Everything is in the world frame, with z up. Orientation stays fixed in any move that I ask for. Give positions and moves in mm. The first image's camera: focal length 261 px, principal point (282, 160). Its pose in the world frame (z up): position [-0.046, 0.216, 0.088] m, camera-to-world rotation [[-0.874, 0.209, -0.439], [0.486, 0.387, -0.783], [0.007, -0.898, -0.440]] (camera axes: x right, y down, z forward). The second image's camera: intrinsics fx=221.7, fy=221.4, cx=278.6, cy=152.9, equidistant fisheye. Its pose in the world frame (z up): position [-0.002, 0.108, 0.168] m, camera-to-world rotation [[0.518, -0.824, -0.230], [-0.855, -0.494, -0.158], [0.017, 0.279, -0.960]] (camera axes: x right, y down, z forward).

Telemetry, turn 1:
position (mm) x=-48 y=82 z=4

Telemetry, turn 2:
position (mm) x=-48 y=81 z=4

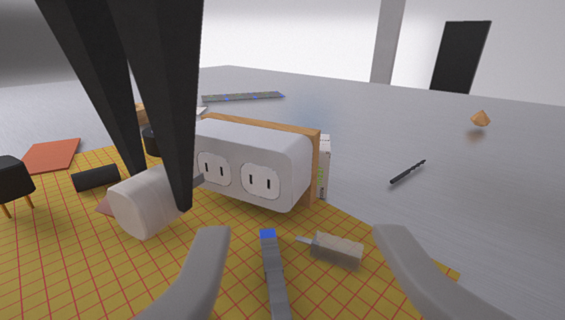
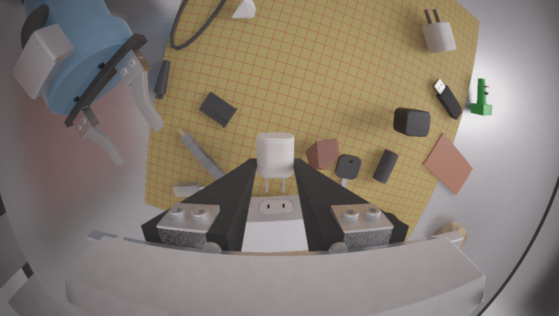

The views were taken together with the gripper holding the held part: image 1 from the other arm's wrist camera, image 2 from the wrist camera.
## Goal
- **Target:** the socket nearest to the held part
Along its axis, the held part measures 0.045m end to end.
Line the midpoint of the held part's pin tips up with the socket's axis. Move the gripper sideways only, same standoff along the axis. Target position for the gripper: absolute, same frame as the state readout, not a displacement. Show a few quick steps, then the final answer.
Now at x=-48 y=81 z=4
Move by x=0 y=0 z=-4
x: -48 + 0 = -48
y: 81 + 0 = 81
z: 4 - 4 = 0
Final answer: x=-48 y=81 z=0
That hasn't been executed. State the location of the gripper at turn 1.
x=-48 y=82 z=4
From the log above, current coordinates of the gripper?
x=-48 y=81 z=4
